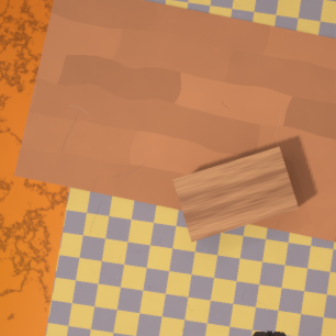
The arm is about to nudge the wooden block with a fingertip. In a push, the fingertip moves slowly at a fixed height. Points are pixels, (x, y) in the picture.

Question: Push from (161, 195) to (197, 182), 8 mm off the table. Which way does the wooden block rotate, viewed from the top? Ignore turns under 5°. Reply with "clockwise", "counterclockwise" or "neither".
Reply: clockwise
